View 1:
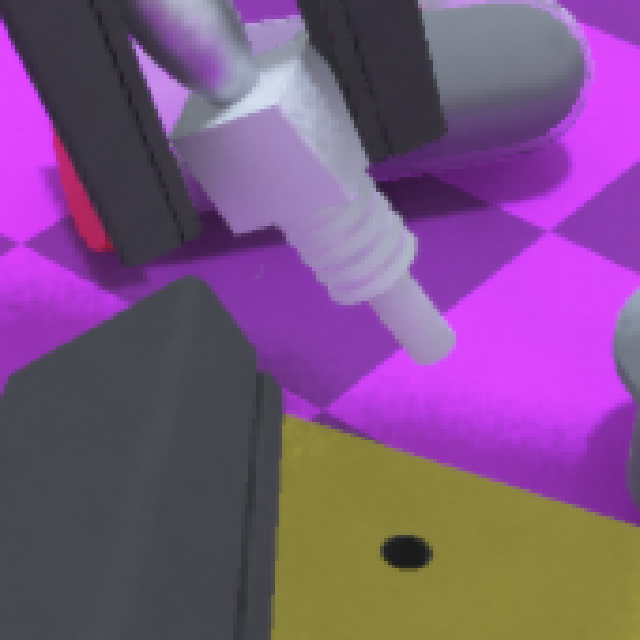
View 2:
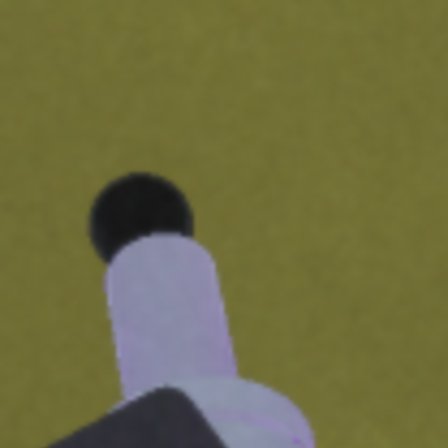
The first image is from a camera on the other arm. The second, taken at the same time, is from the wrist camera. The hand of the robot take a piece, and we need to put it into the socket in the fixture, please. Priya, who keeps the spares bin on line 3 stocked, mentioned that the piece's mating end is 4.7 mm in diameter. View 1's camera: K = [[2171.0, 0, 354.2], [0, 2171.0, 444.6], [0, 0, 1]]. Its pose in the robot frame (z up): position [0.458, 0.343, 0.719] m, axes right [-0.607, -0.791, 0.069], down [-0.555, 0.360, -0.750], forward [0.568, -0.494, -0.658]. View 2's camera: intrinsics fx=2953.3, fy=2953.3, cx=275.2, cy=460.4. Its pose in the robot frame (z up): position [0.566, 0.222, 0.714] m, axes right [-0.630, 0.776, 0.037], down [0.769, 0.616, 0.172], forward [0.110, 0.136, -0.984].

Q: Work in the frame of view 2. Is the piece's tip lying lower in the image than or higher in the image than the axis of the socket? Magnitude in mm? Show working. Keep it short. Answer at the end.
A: Tip at (159,274), socket at (141,225)
Gap along the axis ≈ 28.4 mm
Pushed straight in, it lands at (160,214)
Its miss has a component of 11.0 px toward the top of the picture
Scale that way ≈ 19.3 px/mm
Offset = 11.0 / 19.3 = 0.6 mm
=> higher, 0.6 mm
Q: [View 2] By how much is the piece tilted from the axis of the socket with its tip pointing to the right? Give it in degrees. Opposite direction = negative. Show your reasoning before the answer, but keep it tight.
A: Tip at (159,274)
10 mm back along its center line: (191,440)
If it were straight, that would be at (159,302)
The difference has a component of 30.9 px to the right
At about 25.34 px/mm, that's 30.9 / 25.34 = 1.2 mm
Its rear end leans asin(1.2 / 10) = 7° that way, so its tip points to the left
=> -7
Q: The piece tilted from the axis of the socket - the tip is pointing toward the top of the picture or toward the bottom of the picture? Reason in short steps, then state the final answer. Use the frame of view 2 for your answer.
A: Tip at (159,274)
10 mm back along its center line: (191,440)
If it were straight, that would be at (159,302)
The difference has a component of 144.7 px toward the bottom of the picture
At about 25.08 px/mm, that's 144.7 / 25.08 = 5.8 mm
Its rear end leans asin(5.8 / 10) = 35° that way, so its tip points toward the top of the picture
=> up
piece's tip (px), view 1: (435,348)
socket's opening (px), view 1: (406,552)
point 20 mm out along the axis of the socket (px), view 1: (423,407)
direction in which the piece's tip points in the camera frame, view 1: [0.53, 0.65, 0.55]
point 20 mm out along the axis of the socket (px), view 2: (137,266)
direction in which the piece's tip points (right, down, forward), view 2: [-0.15, -0.71, 0.69]
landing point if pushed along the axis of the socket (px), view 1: (409,560)
